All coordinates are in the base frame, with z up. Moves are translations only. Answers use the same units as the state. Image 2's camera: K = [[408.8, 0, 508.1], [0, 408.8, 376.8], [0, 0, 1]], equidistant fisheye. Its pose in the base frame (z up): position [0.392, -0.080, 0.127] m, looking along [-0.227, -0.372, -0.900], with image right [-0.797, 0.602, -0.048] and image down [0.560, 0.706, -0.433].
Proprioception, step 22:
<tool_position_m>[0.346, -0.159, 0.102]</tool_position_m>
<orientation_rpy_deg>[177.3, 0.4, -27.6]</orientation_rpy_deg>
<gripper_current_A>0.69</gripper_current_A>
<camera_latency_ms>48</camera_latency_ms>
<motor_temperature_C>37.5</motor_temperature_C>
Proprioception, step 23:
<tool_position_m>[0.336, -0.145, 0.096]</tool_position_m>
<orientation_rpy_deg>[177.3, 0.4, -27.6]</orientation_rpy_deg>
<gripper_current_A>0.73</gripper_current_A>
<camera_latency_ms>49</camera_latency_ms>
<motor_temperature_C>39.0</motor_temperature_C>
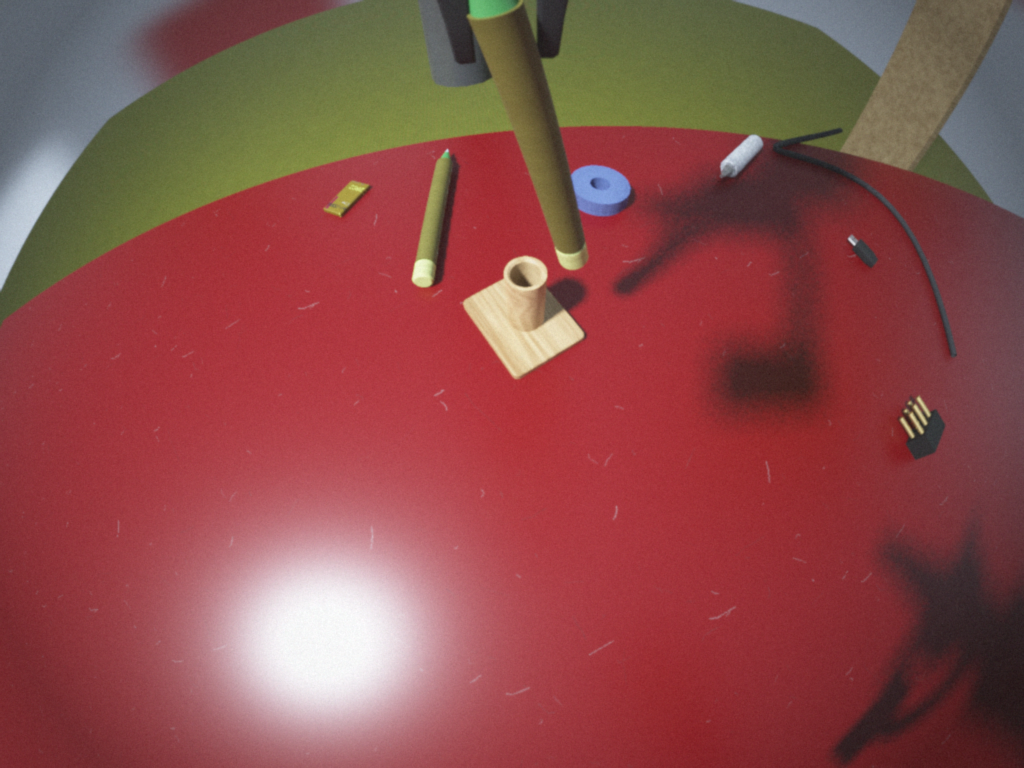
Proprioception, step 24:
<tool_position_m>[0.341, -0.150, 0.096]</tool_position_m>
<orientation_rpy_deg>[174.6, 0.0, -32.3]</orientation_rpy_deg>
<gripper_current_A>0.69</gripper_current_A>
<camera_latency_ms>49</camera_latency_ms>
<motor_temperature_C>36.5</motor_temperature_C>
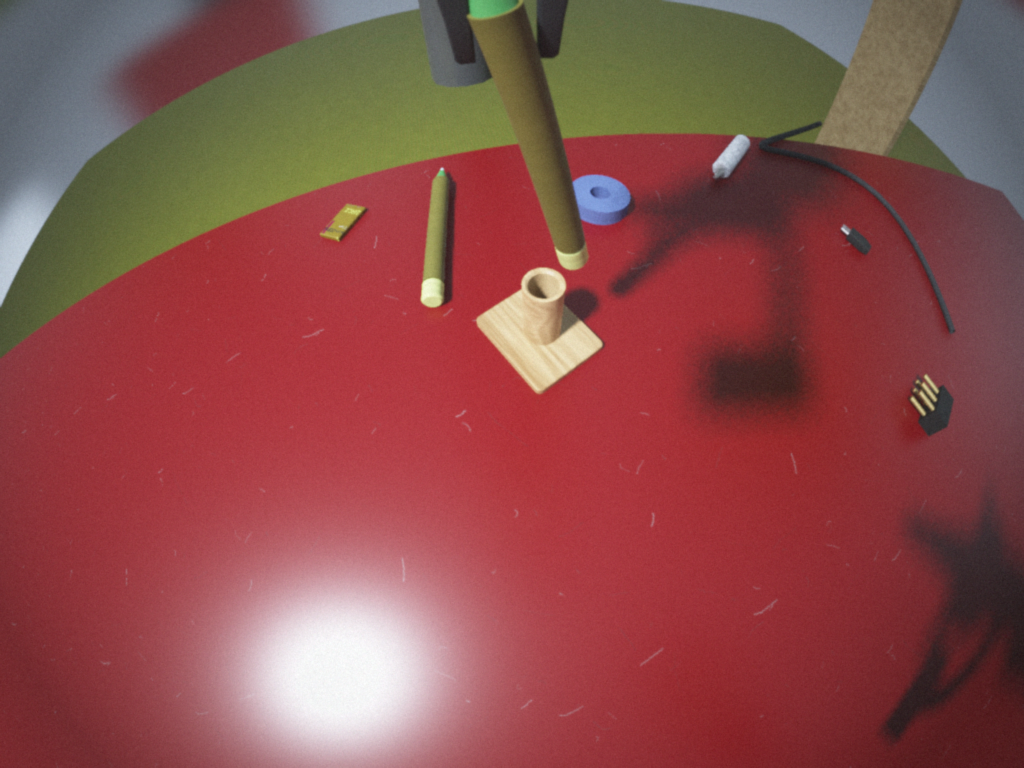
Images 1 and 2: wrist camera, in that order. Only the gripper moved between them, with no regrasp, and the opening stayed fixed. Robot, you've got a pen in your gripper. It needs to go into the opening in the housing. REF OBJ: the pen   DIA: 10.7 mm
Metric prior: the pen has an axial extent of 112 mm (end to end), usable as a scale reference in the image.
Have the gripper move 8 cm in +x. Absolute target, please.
[0.421, -0.150, 0.096]
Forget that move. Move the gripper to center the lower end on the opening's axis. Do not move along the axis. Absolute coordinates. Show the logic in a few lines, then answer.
Now at [0.341, -0.150, 0.096]
Move by [0.009, -0.006, 0.000]
x: 0.341 + 0.009 = 0.350
y: -0.150 - 0.006 = -0.156
z: 0.096 + 0.000 = 0.096
=> [0.350, -0.156, 0.096]
